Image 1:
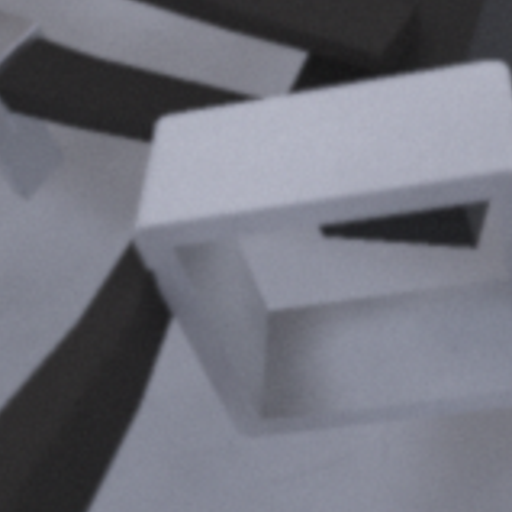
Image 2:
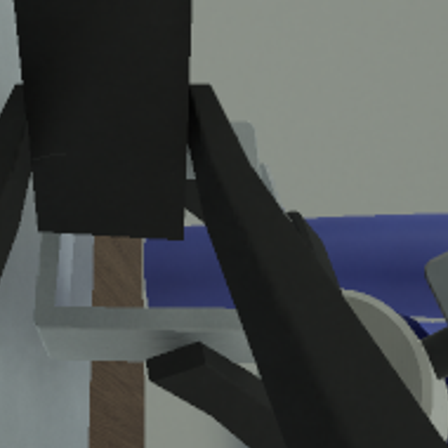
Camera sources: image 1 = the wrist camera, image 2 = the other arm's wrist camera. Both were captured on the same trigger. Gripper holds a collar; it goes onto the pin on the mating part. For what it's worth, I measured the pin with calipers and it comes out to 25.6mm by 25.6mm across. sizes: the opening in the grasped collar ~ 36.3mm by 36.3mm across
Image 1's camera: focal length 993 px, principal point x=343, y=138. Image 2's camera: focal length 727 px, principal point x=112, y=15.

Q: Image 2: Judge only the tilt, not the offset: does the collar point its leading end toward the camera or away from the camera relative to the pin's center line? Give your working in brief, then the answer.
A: Leading end at x=152, y=215
10 mm back along its center line: x=154, y=236
If it were straight, that would be at x=152, y=250
The difference has a component of 11.6 px away from the camera
At about 3.74 px/mm, that's 11.6 / 3.74 = 3.1 mm
Its back end leans asin(3.1 / 10) = 18° that way, so its leading end points toward the camera
=> toward
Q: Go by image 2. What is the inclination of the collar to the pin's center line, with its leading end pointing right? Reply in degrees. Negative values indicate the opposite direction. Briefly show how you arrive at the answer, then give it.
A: Leading end at x=152, y=215
10 mm back along its center line: x=154, y=236
If it were straight, that would be at x=152, y=250
The difference has a component of 2.1 px right
At about 4.82 px/mm, that's 2.1 / 4.82 = 0.4 mm
Its back end leans asin(0.4 / 10) = 2° that way, so its leading end points left
=> -2
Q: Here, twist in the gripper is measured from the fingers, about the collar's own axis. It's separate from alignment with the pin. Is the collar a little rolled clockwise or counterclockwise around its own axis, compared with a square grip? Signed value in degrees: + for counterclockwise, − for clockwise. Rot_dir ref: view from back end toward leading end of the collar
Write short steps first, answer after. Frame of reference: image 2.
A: Across its leading end, its midline runs from x=43, y=215 to x=265, y=215
Square in the fingers, that would run from x=43, y=235 to x=260, y=194
So it's rolled about 12° counterclockwise
=> +12
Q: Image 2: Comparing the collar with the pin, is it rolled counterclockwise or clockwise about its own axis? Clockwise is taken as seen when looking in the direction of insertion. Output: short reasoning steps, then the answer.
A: Across its leading end, its midline runs from x=43, y=215 to x=265, y=215
Matched to the pin, that would run from x=43, y=209 to x=265, y=220
So it's rolled about 3° clockwise
=> clockwise
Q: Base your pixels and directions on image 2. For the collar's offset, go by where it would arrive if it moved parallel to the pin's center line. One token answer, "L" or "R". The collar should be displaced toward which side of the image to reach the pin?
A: L
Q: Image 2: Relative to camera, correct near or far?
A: Near
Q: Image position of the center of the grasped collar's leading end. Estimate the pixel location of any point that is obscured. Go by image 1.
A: x=361, y=211
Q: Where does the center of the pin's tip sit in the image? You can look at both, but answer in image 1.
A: x=377, y=188
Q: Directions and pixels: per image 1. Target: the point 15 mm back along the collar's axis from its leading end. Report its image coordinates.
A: x=363, y=299
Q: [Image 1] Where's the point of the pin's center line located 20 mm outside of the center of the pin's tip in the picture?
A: x=335, y=299
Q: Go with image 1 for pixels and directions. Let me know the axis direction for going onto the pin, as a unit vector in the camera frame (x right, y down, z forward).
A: [0.30, -0.71, 0.63]
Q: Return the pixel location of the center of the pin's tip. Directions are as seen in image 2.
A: x=117, y=184
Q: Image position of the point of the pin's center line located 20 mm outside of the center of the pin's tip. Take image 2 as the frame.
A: x=119, y=257
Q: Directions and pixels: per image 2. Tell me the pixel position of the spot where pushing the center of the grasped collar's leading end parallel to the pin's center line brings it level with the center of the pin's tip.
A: x=153, y=177
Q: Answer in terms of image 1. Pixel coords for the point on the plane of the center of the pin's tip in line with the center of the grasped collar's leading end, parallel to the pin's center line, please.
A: x=382, y=157
